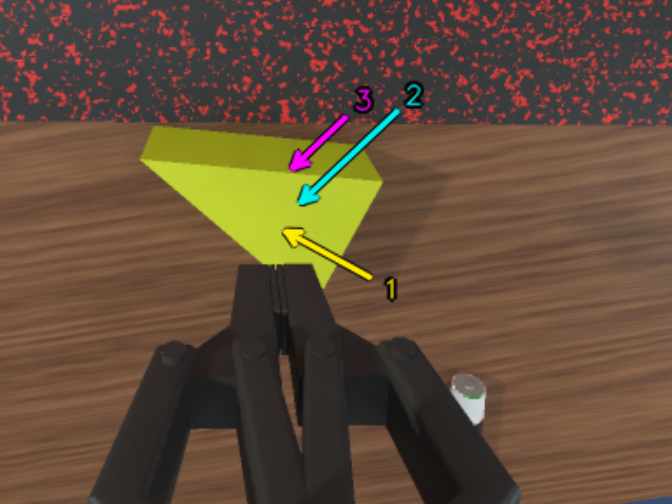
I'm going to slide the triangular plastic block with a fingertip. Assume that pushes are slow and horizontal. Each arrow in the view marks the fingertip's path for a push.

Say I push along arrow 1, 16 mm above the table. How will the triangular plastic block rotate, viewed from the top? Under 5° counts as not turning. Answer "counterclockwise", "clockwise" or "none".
clockwise
